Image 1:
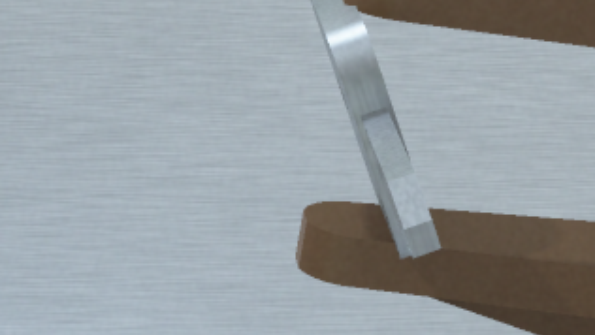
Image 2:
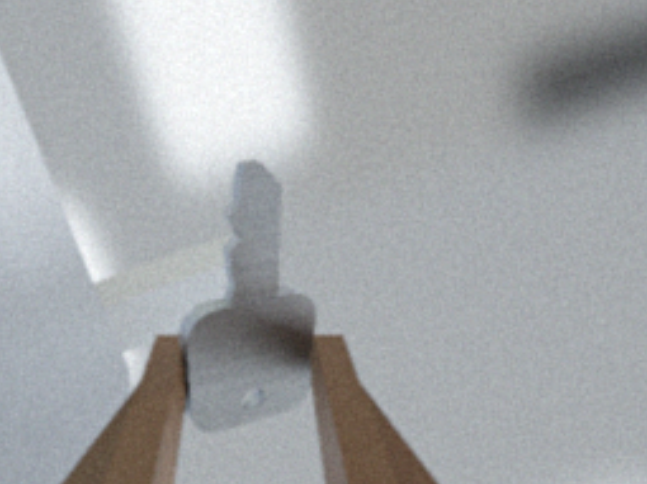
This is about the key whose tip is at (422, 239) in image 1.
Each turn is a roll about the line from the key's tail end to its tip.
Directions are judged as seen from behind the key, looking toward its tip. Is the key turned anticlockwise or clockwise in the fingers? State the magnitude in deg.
27 degrees clockwise
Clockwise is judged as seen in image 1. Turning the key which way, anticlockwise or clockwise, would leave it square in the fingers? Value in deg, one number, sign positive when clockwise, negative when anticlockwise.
27
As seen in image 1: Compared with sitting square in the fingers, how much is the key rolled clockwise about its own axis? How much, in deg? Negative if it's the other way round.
-27
